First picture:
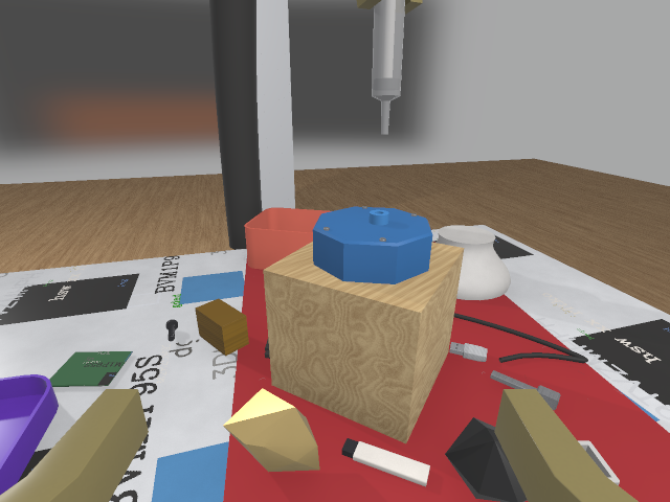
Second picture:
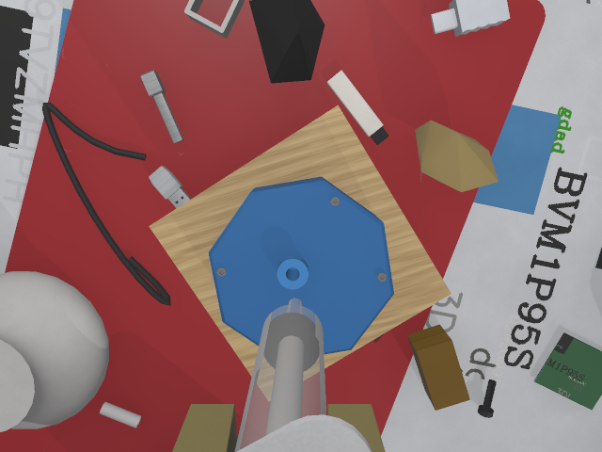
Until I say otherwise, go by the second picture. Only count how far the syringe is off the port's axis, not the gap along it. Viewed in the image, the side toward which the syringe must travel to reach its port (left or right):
Left
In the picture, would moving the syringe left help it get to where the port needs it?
Yes
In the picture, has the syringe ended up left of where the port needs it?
No
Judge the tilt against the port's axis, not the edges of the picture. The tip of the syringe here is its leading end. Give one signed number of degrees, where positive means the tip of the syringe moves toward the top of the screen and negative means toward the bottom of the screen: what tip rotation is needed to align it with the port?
-3.7
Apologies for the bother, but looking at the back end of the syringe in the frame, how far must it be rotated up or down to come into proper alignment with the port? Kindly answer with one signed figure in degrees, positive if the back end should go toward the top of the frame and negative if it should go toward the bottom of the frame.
+3.7°
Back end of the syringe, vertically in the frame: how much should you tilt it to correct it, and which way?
3.7°, up
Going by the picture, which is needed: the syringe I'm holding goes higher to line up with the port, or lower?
lower
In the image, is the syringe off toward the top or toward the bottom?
Top
